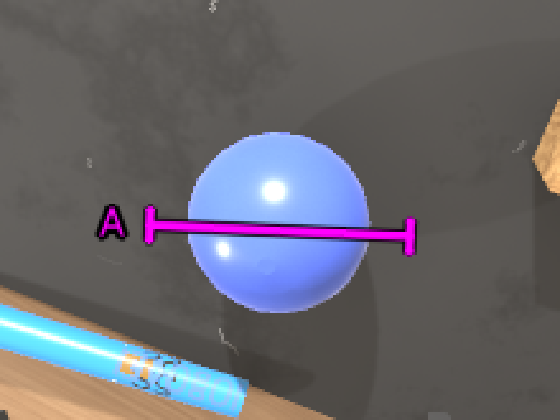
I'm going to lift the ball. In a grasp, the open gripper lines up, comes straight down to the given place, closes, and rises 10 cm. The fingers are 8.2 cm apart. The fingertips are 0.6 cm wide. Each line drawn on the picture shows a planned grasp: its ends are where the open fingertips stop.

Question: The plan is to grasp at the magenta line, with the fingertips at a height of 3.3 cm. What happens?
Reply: It's held firmly, and lifts cleanly.
